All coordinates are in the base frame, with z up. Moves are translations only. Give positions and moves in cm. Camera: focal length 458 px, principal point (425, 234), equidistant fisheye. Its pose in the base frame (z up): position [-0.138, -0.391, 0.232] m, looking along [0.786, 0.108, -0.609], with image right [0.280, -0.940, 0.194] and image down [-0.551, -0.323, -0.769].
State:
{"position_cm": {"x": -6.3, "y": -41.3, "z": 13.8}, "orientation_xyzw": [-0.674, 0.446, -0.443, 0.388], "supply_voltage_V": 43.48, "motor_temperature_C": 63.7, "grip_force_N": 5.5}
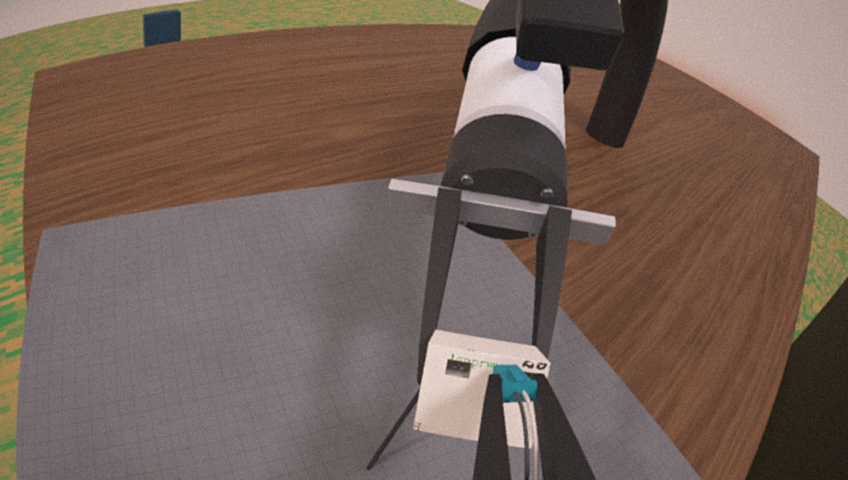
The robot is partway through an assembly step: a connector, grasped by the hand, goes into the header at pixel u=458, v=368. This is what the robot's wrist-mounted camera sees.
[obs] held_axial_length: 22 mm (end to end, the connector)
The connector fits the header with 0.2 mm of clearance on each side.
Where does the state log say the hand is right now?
{"x": -6.3, "y": -41.3, "z": 13.8}

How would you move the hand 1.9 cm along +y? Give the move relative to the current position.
{"x": 0.0, "y": 1.9, "z": 0.0}
